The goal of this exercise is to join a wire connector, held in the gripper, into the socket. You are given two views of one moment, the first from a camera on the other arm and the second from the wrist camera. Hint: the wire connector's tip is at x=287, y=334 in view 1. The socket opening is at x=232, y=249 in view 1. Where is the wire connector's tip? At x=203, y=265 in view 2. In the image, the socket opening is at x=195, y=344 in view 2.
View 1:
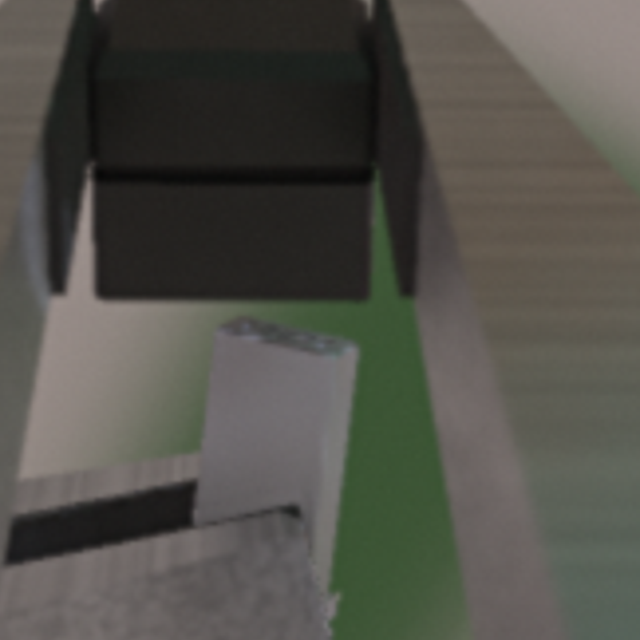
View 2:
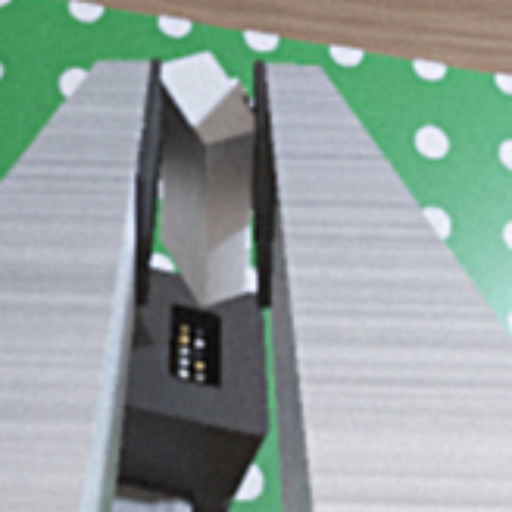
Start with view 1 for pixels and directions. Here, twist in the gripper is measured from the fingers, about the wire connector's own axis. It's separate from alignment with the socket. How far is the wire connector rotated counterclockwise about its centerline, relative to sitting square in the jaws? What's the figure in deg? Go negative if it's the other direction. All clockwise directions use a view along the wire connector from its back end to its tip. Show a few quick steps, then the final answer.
Across its tip, its midline runs from x=227, y=320 to x=348, y=349
Square in the fingers, that would run from x=221, y=327 to x=353, y=341
So it's rolled about 25° counterclockwise
Answer: 25
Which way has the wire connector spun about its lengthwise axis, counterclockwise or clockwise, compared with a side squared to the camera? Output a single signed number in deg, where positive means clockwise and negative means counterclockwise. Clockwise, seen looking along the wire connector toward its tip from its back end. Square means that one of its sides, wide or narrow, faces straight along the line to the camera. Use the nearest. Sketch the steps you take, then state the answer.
Across its tip, its midline runs from x=227, y=320 to x=348, y=349
Square to the camera, that would run from x=221, y=325 to x=353, y=342
So it's rolled about 21° counterclockwise
Answer: -21
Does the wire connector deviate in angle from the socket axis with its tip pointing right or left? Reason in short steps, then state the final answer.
Tip at x=287, y=334
10 mm back along its center line: x=275, y=432
If it were straight, that would be at x=285, y=419
The difference has a component of 10.3 px left
At about 10.08 px/mm, that's 10.3 / 10.08 = 1.0 mm
Its back end leans asin(1.0 / 10) = 6° that way, so its tip points right
Answer: Right
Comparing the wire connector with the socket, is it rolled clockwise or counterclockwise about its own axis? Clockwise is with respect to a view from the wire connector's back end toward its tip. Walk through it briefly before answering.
Across its tip, its midline runs from x=227, y=320 to x=348, y=349
Matched to the socket, that would run from x=221, y=327 to x=353, y=341
So it's rolled about 25° counterclockwise
Answer: Counterclockwise
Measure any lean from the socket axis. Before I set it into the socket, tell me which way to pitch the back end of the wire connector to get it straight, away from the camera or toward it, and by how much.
Away from the camera by 17°
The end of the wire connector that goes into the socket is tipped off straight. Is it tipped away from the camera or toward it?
away
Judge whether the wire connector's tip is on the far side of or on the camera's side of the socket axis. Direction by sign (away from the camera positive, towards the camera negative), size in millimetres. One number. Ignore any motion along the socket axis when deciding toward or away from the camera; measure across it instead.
-1.6
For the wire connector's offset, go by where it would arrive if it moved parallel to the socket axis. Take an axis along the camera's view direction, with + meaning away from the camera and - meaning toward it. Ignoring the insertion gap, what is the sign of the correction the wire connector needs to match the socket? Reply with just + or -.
+
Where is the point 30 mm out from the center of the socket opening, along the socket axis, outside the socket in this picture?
x=231, y=501
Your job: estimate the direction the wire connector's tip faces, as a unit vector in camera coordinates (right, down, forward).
[0.11, -0.99, -0.12]
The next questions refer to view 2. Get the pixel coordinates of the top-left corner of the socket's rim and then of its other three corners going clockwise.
x=170, y=301, x=221, y=314, x=222, y=389, x=168, y=377
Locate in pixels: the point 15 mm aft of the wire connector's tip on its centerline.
x=205, y=179
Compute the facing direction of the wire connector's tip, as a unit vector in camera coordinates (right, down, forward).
[-0.01, 0.75, 0.67]
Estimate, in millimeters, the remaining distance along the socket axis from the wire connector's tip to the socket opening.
8.5 mm
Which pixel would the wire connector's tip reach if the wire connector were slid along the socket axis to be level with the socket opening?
x=183, y=312
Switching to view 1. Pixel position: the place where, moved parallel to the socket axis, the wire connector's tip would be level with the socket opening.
x=288, y=258
